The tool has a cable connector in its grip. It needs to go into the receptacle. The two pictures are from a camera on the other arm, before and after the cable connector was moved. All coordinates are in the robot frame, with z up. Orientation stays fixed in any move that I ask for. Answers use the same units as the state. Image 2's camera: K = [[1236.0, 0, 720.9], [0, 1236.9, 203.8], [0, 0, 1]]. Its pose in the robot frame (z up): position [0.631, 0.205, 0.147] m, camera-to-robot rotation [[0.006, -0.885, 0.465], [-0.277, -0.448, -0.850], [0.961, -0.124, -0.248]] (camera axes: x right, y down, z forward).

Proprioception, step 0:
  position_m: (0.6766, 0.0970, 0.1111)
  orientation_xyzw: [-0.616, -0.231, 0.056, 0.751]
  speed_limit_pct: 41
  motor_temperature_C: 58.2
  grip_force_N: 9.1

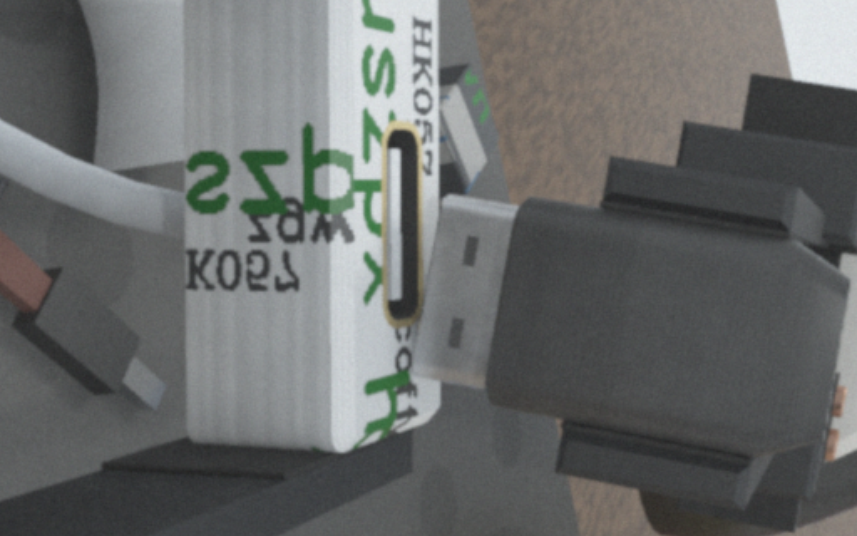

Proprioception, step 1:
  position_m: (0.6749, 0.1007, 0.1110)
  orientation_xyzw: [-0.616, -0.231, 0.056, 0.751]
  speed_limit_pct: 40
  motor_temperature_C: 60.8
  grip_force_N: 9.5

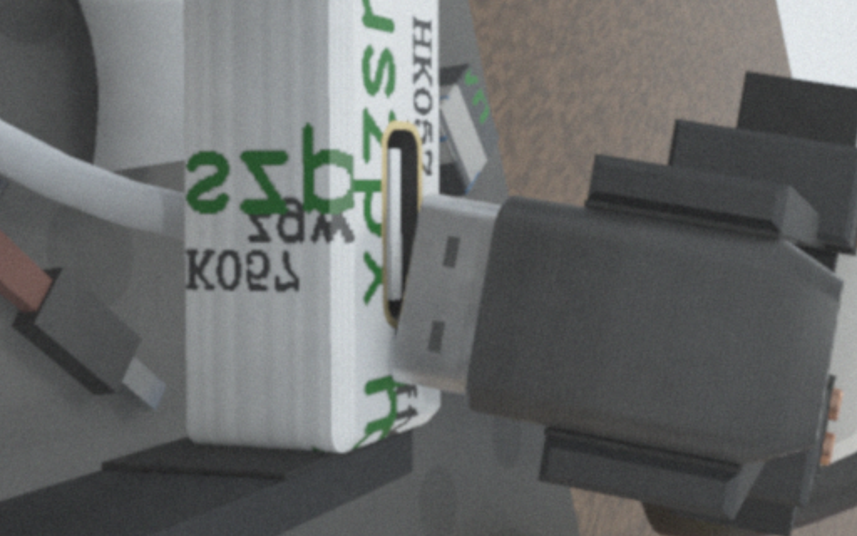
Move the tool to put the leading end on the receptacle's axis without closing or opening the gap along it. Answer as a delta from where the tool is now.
(0.0058, 0.0022, 0.0008)
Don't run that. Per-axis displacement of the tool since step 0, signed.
(-0.0017, 0.0037, -0.0001)
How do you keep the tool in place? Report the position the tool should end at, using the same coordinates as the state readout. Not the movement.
(0.6749, 0.1007, 0.1110)
